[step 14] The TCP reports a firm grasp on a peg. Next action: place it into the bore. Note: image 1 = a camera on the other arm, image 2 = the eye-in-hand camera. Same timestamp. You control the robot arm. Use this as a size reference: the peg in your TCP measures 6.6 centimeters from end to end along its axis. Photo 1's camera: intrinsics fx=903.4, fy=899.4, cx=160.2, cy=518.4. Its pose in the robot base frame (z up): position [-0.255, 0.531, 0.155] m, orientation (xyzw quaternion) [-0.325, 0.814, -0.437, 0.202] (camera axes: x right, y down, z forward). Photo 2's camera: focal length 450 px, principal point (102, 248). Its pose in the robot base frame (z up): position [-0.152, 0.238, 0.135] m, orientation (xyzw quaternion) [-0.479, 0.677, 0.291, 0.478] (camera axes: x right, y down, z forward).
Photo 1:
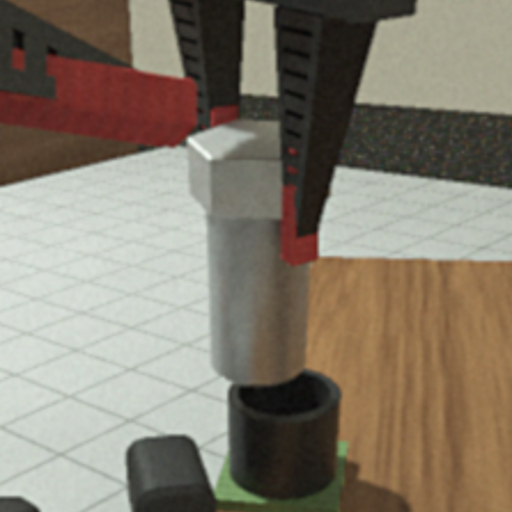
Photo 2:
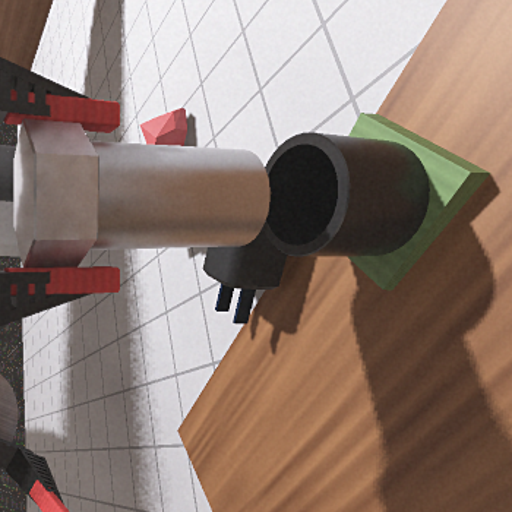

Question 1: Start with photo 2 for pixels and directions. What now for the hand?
Move the peg 1.6 mm toward the top of the picture and 9.2 mm to the near side. Then guide it straight in.
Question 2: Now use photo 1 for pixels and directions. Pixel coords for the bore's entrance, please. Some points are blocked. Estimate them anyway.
(283, 392)
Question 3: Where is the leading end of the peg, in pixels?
(258, 366)
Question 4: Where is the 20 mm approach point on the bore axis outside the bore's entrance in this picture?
(285, 333)
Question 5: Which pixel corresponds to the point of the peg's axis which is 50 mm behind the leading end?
(259, 201)
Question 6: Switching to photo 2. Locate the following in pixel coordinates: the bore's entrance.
(296, 195)
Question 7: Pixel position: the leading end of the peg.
(243, 198)
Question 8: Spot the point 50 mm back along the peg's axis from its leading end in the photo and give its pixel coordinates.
(84, 196)
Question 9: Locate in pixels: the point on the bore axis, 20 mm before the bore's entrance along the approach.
(238, 192)
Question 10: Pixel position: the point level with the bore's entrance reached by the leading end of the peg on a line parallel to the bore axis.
(274, 199)
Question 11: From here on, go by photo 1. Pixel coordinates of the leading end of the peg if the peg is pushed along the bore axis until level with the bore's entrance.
(258, 399)
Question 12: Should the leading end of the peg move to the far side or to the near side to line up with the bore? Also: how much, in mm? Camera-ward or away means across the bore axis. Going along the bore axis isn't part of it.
Far side, 4.8 mm
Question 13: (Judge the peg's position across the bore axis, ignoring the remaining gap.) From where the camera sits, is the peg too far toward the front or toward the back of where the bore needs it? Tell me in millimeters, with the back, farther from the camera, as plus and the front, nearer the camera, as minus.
-4.8 mm
